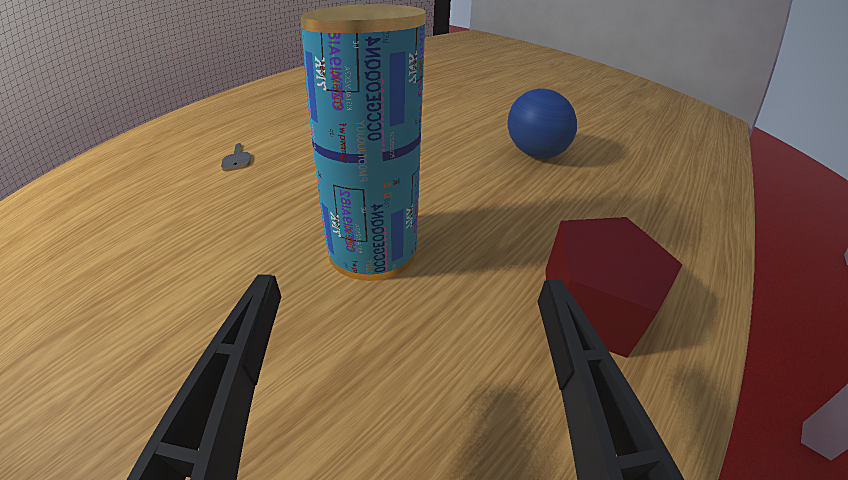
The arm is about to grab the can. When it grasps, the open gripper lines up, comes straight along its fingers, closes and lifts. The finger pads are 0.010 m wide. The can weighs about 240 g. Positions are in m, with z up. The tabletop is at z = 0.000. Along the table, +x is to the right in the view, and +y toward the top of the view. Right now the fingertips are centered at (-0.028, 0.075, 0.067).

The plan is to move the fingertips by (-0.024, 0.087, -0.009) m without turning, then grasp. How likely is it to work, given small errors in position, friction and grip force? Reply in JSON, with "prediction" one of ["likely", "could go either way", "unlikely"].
{"prediction": "could go either way"}

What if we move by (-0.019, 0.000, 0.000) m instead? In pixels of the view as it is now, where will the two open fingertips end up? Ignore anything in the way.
(225, 282) and (481, 290)

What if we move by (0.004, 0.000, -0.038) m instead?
(311, 353) and (526, 356)

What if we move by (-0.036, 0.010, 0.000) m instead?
(196, 258) and (428, 266)

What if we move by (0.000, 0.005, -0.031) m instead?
(299, 332) and (518, 335)
